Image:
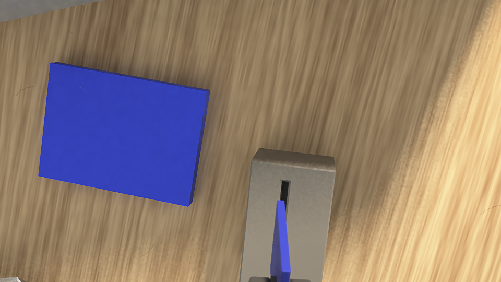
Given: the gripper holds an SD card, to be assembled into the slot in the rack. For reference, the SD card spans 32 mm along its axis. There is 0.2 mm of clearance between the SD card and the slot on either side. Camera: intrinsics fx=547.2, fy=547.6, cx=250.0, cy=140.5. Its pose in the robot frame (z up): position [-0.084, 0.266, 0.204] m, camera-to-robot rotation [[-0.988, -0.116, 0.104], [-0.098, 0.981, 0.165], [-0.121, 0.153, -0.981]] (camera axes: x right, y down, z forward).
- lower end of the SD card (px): [276, 234]
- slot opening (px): [281, 216]
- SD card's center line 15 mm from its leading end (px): [279, 266]
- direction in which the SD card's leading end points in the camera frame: [0.01, -0.42, 0.91]
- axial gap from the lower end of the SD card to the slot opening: 22 mm
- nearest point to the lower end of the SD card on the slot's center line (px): [276, 237]
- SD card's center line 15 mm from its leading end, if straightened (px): [272, 252]
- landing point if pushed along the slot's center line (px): [281, 213]

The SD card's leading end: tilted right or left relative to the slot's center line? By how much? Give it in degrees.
9° left

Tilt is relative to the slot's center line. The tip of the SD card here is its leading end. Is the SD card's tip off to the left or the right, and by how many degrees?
The left, 9°

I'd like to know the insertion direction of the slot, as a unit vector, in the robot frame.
[0.00, 0.00, -1.00]

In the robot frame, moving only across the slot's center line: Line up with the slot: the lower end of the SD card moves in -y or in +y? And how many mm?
1 mm +y

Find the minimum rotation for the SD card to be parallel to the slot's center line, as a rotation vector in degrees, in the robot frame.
[16, 8, 0]

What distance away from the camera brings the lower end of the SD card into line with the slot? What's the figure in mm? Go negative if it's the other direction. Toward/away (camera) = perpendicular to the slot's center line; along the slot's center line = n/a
1

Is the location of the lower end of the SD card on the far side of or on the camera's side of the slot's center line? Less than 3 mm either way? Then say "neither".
neither

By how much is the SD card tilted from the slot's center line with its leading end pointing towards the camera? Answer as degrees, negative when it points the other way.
15

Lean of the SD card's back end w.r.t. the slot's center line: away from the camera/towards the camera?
away

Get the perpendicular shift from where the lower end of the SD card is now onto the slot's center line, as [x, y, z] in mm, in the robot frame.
[0.0, 1.0, 0.0]
